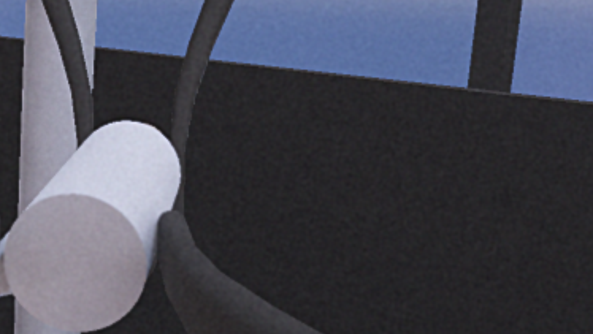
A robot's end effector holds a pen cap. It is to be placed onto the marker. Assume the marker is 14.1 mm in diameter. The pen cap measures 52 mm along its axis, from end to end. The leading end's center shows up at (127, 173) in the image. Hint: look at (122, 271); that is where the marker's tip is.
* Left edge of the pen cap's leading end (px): (75, 171)
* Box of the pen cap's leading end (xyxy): [75, 121, 180, 223]
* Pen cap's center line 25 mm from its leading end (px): (106, 209)
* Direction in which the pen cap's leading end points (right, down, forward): [0.17, -0.25, 0.95]
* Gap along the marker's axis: 0.0074 m
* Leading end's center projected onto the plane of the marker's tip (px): (129, 164)
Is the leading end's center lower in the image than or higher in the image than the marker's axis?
Higher
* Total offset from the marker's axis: 0.0204 m
